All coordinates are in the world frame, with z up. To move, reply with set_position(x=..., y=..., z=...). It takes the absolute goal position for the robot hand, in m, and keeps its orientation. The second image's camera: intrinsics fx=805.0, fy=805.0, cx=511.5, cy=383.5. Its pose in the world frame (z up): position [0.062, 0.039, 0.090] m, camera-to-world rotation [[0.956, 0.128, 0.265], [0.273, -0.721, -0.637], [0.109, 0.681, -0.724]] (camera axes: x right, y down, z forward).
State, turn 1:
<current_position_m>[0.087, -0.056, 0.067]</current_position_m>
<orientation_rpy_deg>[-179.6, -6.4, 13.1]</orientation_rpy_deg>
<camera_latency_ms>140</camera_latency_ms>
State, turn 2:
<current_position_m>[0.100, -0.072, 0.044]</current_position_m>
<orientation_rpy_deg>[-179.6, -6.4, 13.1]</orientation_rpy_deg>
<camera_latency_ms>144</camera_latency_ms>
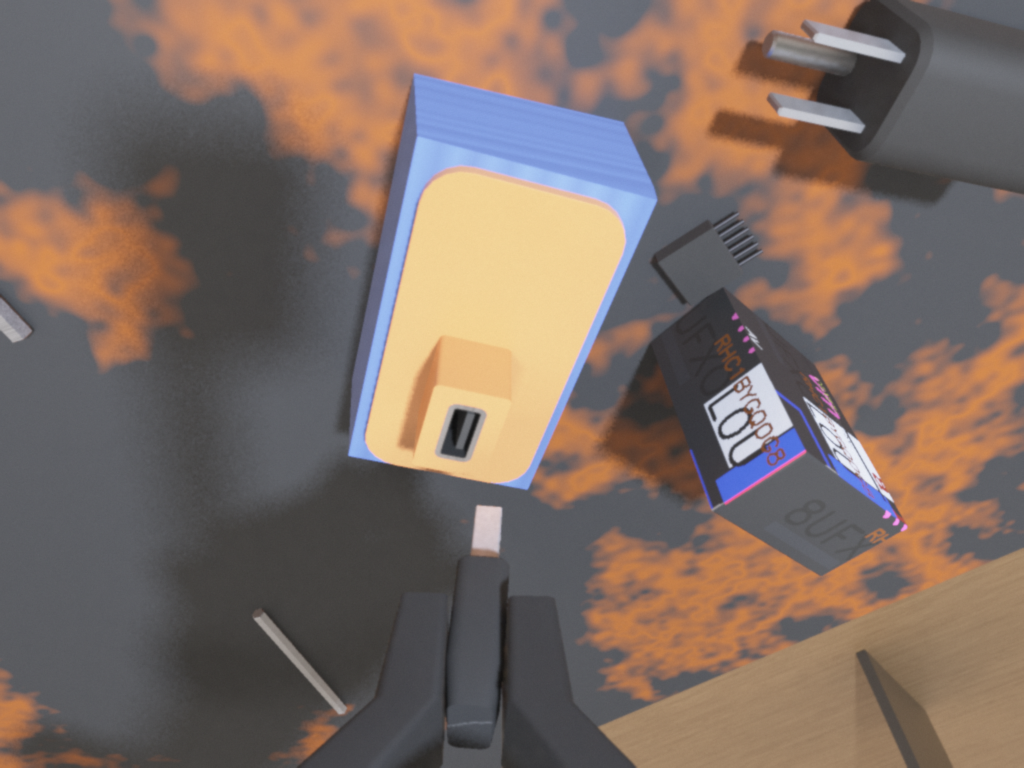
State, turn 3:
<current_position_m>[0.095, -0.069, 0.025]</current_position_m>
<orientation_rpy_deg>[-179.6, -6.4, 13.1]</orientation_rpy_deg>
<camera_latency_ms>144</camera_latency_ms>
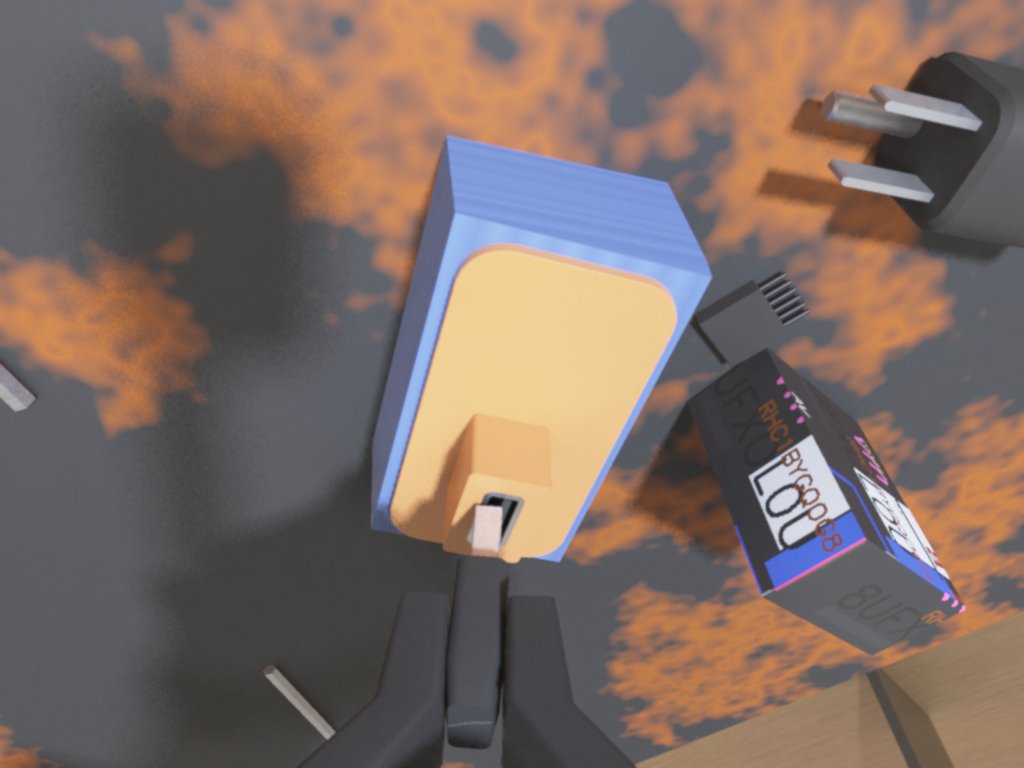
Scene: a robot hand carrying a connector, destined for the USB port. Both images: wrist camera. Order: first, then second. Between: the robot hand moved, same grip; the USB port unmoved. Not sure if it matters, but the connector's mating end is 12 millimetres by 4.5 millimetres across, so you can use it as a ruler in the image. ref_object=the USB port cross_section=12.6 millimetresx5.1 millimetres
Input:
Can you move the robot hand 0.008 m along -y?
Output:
set_position(x=0.095, y=-0.077, z=0.025)

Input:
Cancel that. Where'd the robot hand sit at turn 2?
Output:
[0.100, -0.072, 0.044]
